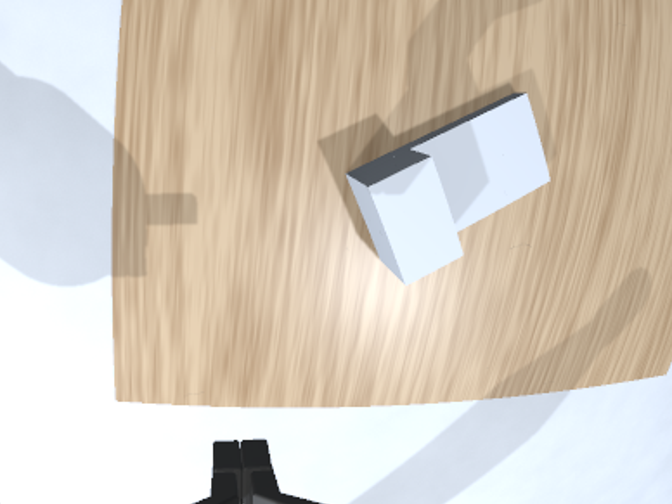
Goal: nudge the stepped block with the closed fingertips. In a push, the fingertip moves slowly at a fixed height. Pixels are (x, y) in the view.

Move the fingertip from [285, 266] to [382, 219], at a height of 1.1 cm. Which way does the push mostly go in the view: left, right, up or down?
right

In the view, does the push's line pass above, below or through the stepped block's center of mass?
Through it

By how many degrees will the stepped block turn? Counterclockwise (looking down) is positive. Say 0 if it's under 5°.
0
